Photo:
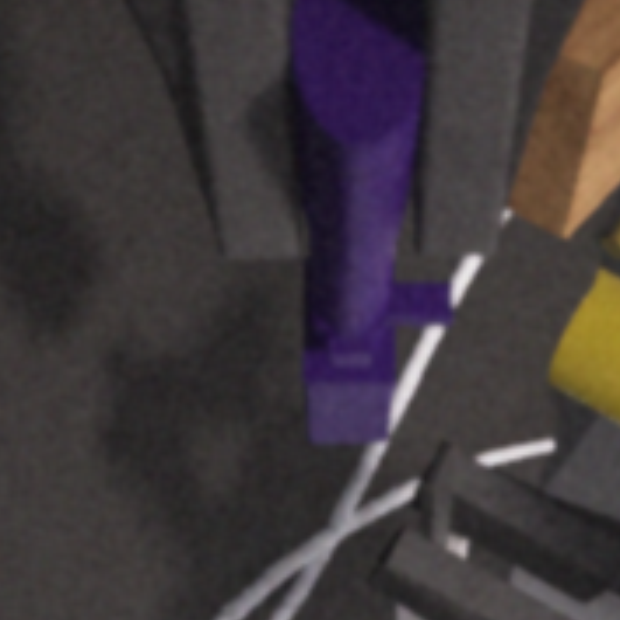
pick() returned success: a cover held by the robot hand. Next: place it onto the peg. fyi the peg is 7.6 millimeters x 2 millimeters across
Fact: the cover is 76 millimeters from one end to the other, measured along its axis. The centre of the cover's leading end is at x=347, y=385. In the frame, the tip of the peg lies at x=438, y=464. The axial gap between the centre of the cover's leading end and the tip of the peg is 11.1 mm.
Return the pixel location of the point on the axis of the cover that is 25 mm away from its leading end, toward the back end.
x=349, y=308
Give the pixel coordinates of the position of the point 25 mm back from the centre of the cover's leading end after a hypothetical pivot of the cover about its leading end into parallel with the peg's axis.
x=337, y=275
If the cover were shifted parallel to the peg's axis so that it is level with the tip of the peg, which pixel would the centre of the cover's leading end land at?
x=350, y=425
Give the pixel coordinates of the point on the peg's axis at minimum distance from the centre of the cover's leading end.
x=441, y=426
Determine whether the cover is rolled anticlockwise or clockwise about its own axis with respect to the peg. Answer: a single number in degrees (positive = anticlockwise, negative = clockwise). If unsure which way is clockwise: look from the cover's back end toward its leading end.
24
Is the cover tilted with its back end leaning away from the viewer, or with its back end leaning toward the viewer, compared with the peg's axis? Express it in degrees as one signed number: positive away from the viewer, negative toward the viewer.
-9
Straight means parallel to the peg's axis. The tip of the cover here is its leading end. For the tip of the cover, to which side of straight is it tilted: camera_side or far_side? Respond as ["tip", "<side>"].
["tip", "far_side"]
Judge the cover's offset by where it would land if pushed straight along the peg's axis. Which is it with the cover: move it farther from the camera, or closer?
Move it closer to the camera, 5.9 mm.
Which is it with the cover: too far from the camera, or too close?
Too far from the camera, 5.9 mm.
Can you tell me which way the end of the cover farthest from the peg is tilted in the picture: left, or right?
Right
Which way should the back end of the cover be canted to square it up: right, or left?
It should be canted left.
